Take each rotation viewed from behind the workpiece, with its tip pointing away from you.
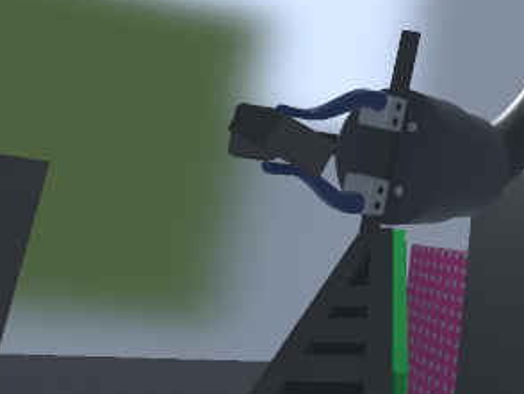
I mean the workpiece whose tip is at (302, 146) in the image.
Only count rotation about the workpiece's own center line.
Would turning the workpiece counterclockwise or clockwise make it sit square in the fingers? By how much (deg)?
18° clockwise

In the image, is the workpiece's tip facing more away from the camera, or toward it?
toward
